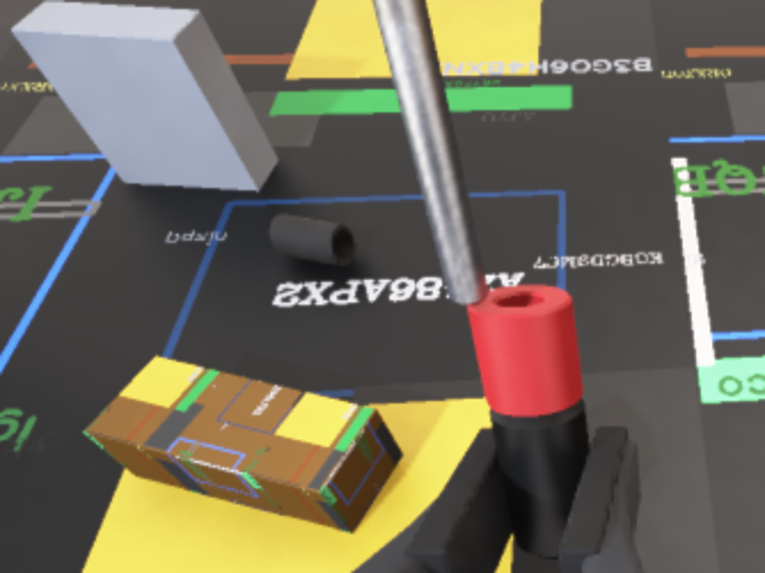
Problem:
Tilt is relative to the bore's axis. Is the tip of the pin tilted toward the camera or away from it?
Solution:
away

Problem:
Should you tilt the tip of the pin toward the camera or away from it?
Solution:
toward

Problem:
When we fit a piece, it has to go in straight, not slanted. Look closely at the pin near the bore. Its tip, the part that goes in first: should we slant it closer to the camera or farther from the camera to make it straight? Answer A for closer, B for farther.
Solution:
A

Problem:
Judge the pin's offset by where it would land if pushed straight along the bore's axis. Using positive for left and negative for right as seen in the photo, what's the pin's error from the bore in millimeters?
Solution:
+6.3 mm

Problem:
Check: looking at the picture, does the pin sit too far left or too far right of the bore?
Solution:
Too far left
